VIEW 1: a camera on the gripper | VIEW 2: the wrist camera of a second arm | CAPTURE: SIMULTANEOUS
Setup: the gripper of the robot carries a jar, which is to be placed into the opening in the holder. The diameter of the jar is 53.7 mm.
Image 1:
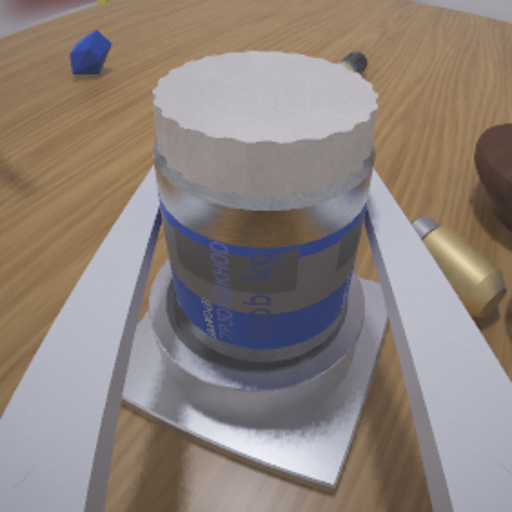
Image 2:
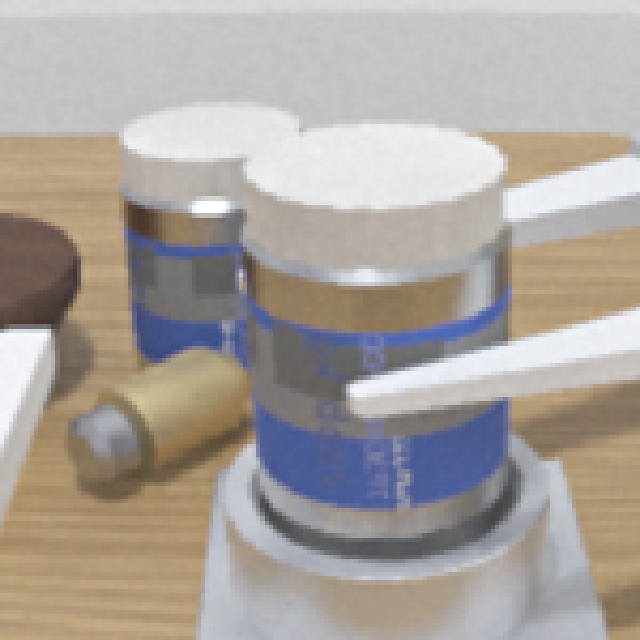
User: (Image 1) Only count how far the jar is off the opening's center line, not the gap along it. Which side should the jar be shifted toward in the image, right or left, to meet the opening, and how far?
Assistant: Left, 2 mm
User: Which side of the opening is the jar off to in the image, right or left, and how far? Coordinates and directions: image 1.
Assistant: Right, 2 mm
